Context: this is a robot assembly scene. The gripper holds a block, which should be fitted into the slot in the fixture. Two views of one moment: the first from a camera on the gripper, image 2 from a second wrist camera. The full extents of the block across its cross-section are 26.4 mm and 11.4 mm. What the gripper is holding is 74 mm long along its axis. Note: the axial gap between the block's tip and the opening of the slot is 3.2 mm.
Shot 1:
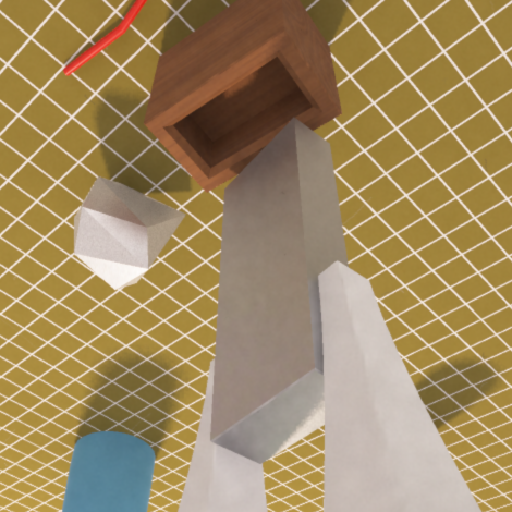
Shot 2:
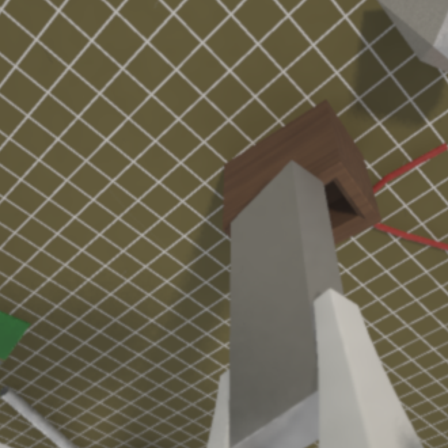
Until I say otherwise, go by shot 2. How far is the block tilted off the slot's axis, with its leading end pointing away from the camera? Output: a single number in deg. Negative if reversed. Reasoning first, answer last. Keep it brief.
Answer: If it were straight, the block would be seen about 36° from end-on
It's seen about 36° from end-on
Its back end leans 36 - 36 = 0°
Final answer: 0
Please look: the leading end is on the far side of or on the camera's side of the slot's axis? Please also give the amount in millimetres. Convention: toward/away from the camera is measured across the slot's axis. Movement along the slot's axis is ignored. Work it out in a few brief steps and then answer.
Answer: Shot 2: leading end at (275, 202), slot at (301, 226)
Shot 1: leading end at (275, 166), slot at (241, 119)
Let g be the gap along the axis, d the offset away from shot 2's camera, and s the offset to the right in shot 2
s ≈ -6.8 mm
In shot 2 it looks -7.7 mm out along the axis: 0.63 g + 0.78 d + 0.02 s = -7.7
In shot 1 it looks 11.1 mm out along the axis: 0.5 g - 0.85 d + 0.14 s = 11.1
Solving: g = 3.2 mm, d = -12.3 mm
Final answer: 12.3 mm to the camera's side
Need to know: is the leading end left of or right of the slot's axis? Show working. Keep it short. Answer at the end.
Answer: Leading end at (275, 202), slot at (301, 226)
Gap along the axis ≈ 3.2 mm
Pushed straight in, it lands at (274, 195)
Its miss has a component of 23.4 px left
Scale that way ≈ 3.44 px/mm
Offset = 23.4 / 3.44 = 6.8 mm
Final answer: left
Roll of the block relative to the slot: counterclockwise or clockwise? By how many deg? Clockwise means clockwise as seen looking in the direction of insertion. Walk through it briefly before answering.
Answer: Across its leading end, its midline runs from (259, 192) to (290, 212)
Matched to the slot, that would run from (264, 188) to (286, 215)
So it's rolled about 16° counterclockwise
Final answer: 16° counterclockwise
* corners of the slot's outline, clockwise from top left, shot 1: (172, 128), (277, 59), (313, 110), (210, 171)
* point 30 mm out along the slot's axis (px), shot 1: (239, 194)
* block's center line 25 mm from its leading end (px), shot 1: (278, 231)
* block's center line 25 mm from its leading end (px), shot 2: (280, 261)
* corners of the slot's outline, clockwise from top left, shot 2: (245, 233), (333, 183), (359, 219), (273, 264)
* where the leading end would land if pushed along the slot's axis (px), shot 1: (275, 159)
